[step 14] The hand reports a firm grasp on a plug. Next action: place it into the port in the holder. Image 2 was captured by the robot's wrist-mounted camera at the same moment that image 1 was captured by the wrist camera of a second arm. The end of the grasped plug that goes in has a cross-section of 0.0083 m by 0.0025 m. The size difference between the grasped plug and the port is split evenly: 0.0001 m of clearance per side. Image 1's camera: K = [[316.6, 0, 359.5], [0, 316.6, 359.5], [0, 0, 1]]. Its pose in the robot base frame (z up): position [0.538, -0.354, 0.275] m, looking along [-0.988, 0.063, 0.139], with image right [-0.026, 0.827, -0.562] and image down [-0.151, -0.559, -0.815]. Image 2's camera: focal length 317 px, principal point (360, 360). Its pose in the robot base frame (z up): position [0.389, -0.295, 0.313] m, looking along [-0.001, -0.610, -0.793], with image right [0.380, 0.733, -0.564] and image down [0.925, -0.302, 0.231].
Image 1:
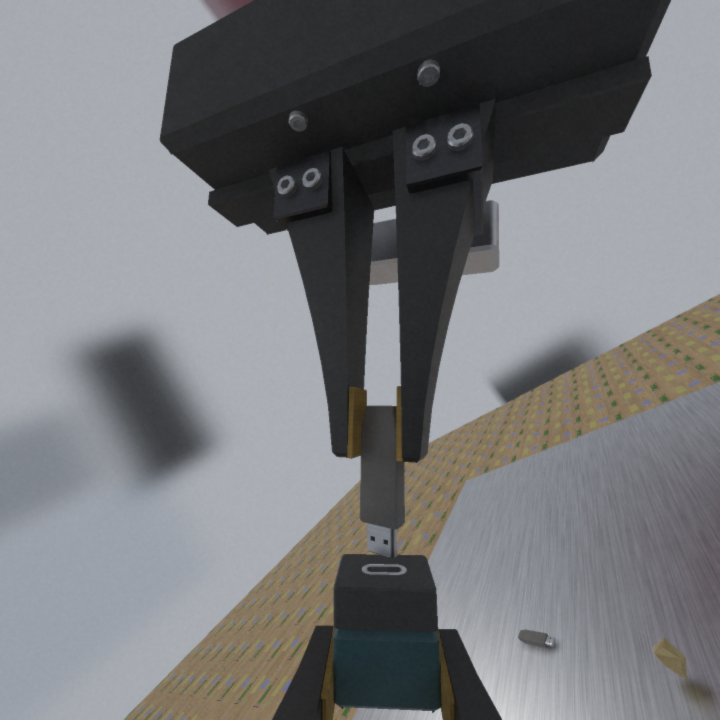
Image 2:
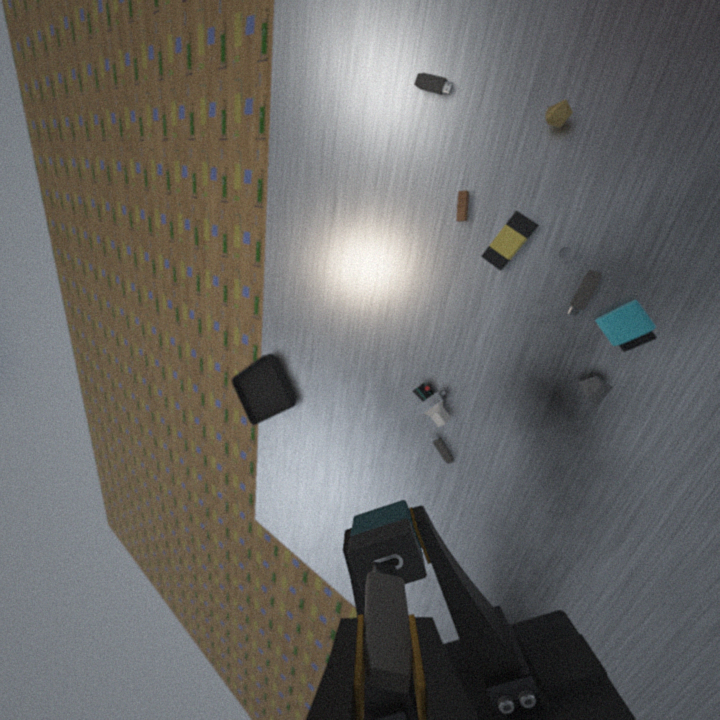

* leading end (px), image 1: (381, 553)
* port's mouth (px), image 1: (384, 569)
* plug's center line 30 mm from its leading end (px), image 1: (382, 429)
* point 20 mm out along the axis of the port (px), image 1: (382, 482)
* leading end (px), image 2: (384, 566)
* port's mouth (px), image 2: (386, 564)
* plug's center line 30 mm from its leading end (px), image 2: (388, 653)
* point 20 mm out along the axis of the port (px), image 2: (388, 614)
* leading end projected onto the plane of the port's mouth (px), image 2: (383, 560)
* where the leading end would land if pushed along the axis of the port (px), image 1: (382, 566)
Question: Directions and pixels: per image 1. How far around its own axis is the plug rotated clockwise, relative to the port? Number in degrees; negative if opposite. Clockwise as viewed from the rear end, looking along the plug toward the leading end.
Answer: 30
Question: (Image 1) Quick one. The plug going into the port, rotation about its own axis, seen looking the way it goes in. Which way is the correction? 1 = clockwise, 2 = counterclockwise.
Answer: 2
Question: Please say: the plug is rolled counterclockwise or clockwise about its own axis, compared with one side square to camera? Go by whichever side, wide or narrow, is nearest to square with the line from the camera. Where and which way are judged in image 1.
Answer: clockwise
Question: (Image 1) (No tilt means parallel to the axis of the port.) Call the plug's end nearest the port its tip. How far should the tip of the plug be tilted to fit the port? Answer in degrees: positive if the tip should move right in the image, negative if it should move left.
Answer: +2°
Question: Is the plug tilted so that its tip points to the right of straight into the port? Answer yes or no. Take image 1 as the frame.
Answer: no
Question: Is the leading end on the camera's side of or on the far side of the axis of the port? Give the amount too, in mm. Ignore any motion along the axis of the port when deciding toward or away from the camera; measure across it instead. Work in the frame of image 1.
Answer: far side, 1 mm
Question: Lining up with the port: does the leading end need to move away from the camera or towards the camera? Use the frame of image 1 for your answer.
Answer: towards
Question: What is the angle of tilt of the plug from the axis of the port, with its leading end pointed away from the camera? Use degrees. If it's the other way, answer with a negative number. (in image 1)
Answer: -1
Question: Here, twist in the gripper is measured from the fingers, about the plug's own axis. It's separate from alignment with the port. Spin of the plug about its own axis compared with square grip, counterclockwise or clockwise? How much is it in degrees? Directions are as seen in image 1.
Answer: clockwise, 13°
